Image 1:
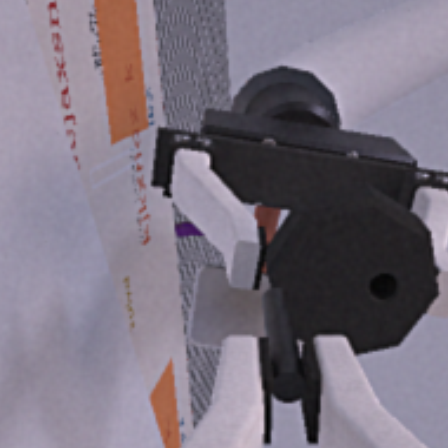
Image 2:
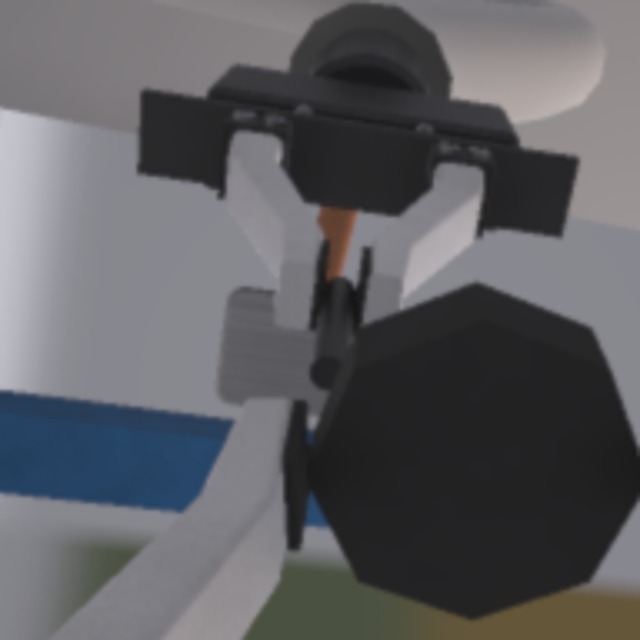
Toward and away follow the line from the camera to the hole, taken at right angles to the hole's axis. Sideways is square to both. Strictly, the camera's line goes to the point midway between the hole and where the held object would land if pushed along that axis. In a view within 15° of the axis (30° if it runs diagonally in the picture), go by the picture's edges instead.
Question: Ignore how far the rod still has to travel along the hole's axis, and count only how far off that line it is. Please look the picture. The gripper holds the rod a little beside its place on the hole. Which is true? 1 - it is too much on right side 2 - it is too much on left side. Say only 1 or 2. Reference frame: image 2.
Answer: 2
